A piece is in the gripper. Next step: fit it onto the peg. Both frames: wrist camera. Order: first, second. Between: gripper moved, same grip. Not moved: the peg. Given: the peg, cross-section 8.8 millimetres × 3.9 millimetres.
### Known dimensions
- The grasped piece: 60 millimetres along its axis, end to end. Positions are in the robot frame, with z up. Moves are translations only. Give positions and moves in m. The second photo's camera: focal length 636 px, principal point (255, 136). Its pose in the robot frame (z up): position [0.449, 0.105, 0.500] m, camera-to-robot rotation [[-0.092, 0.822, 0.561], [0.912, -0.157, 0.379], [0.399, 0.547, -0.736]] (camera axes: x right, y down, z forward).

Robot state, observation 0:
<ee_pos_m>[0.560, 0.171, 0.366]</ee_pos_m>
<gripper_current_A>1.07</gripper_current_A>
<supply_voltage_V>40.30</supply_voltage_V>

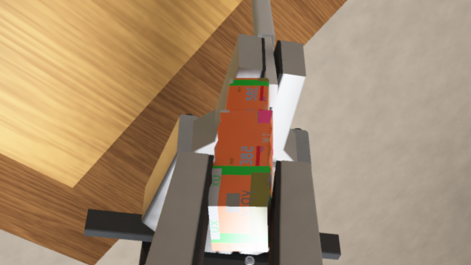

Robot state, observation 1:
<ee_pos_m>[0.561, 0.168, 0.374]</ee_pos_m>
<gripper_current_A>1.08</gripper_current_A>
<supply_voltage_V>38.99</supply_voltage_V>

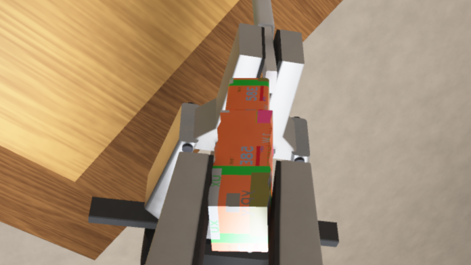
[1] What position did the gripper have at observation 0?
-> [0.560, 0.171, 0.366]

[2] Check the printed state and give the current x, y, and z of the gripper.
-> [0.561, 0.168, 0.374]
